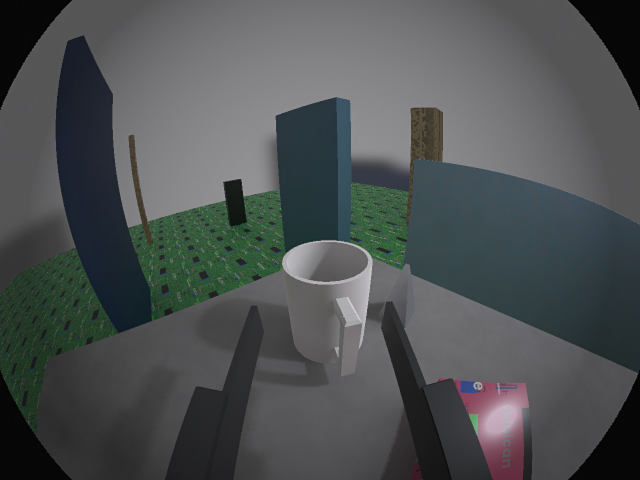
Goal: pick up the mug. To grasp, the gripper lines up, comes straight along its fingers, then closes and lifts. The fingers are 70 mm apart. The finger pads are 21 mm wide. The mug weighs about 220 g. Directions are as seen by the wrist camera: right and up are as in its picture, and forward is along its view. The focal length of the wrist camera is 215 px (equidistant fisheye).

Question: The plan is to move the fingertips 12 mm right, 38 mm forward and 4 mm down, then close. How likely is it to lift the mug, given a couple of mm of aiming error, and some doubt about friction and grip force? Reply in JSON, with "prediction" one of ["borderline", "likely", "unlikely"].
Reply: {"prediction": "likely"}

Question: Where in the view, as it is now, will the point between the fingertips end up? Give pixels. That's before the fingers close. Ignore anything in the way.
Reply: [337, 304]
